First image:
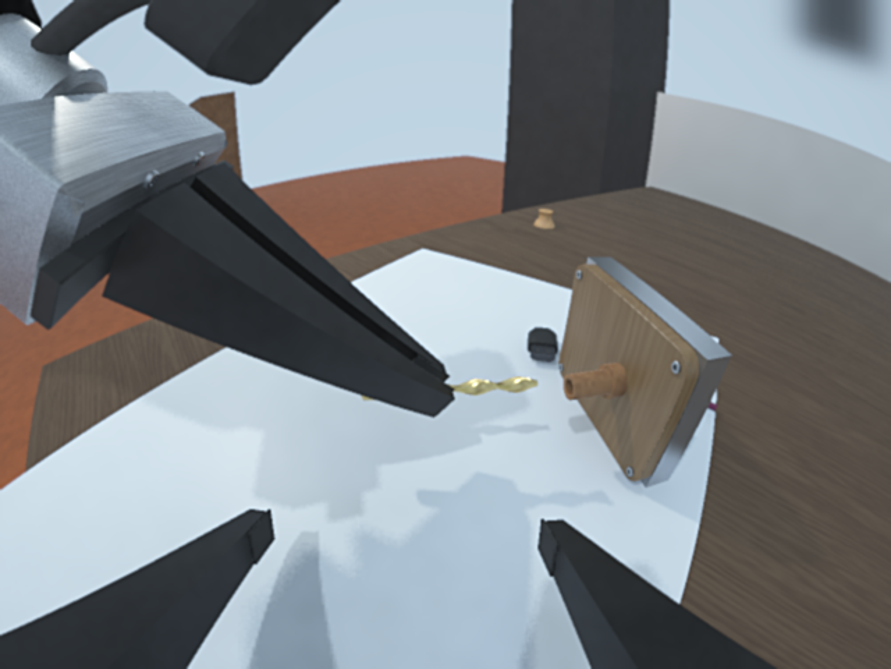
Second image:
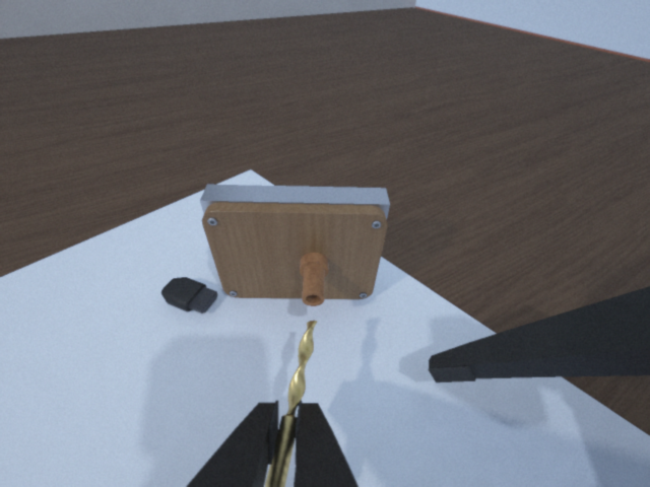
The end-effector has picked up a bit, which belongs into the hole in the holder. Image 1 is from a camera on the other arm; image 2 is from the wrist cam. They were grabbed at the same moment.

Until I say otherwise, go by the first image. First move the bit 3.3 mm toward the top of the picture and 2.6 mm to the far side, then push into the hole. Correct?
Not yet. That move goes the wrong way. Tilt the bit's back end 4 deg toward the bottom of the picture and 11 deg to the near side, pivoting on its leading end. Shift the bit 3.3 mm toward the bottom of the picture and 2.6 mm to the far side. Then guide it straight in.
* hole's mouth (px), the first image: [568, 387]
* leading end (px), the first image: [536, 383]
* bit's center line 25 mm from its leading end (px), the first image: [469, 387]
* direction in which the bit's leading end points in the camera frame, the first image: [1.00, -0.06, -0.02]
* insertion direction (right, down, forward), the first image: [0.98, -0.09, 0.17]
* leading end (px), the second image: [311, 322]
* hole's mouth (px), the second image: [313, 299]
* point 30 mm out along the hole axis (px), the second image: [311, 363]
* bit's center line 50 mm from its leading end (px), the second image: [279, 466]
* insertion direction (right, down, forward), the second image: [0.00, -0.70, 0.72]
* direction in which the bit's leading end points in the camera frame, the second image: [0.18, -0.74, 0.65]
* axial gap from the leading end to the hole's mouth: 14.4 mm
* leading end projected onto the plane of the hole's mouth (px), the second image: [312, 294]
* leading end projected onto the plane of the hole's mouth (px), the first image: [570, 378]
